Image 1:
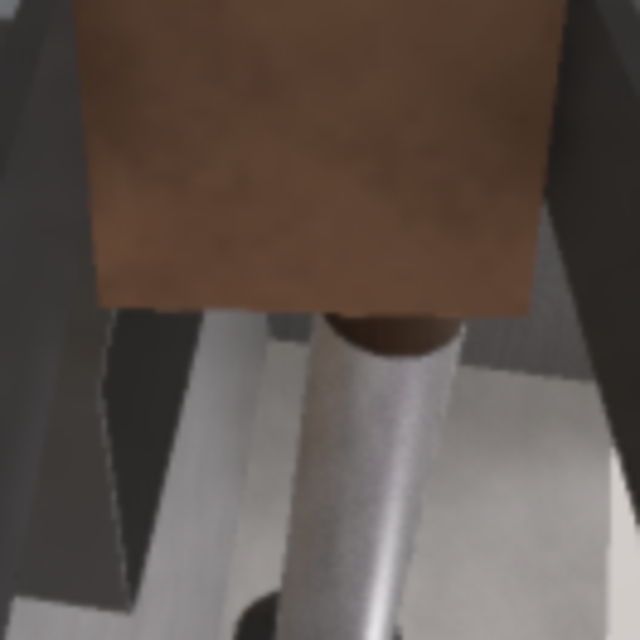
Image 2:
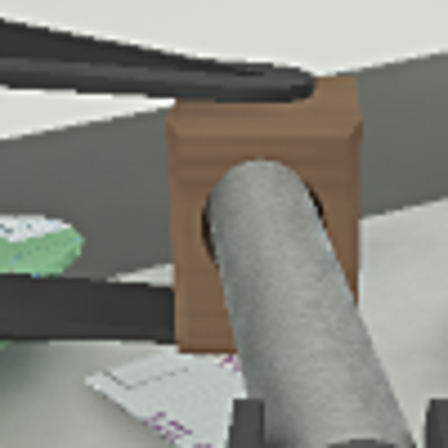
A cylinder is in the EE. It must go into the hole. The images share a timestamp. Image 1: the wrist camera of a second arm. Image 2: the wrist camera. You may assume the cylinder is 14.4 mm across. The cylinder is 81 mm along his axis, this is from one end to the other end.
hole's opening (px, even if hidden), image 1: [343, 224]
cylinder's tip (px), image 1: [392, 296]
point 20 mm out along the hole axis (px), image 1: [339, 378]
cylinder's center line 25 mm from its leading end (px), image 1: [366, 446]
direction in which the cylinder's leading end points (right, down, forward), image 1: [0.06, -0.76, -0.65]
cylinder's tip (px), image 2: [260, 211]
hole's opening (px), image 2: [263, 228]
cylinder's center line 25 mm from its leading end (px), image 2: [281, 277]
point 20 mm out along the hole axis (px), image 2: [259, 269]
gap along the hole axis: 8.7 mm
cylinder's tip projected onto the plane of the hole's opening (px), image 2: [262, 195]
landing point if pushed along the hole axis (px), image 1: [396, 226]
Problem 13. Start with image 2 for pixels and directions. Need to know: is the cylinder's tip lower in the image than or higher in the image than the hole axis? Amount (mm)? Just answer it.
4.8 mm higher
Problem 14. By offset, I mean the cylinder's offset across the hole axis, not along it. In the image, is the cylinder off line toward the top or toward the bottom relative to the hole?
Toward the top
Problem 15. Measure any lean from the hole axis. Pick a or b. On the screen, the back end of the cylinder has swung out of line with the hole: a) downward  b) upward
a
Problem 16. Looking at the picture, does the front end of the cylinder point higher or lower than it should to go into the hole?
higher
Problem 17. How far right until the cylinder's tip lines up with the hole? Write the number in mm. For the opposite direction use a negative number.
0.2
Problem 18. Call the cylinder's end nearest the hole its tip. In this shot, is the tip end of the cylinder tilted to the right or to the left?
It's tilted to the left.
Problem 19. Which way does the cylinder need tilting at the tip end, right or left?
Right
